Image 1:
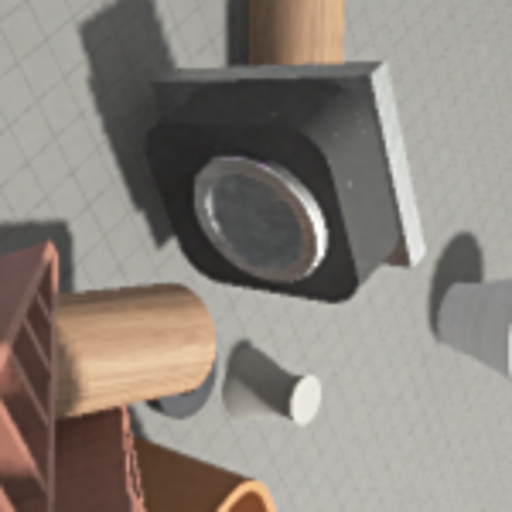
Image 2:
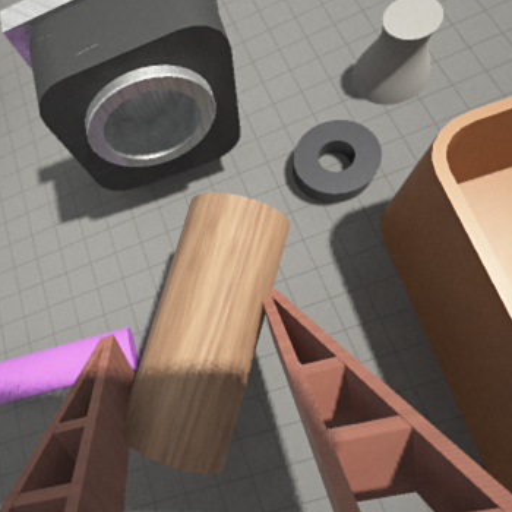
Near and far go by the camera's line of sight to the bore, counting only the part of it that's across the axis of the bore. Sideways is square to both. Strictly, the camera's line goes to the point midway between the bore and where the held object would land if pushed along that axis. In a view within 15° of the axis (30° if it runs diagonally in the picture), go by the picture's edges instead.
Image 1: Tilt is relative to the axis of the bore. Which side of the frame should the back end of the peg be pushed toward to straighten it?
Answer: Right
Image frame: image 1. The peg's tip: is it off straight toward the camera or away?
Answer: Away, by 21°.
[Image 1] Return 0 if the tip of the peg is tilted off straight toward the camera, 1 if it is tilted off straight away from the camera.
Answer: 1
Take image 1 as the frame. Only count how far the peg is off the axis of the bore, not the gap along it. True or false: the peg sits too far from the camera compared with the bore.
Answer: True
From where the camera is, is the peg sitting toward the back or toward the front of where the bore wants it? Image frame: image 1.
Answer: back
